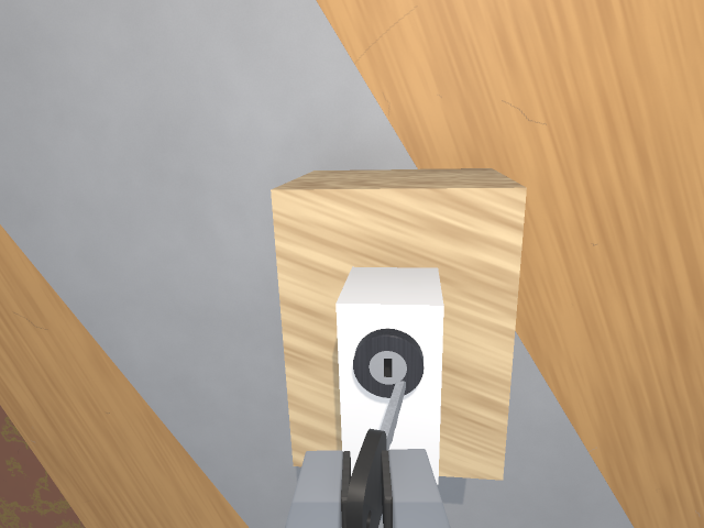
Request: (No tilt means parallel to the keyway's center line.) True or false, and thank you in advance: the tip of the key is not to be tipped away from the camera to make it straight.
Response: False

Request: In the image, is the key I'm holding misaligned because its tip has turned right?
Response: Yes

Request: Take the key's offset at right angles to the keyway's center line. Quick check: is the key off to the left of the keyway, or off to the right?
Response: It's off to the right.

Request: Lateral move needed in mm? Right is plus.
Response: -5 mm

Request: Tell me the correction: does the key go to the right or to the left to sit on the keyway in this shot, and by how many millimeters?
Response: To the left, 5 millimeters
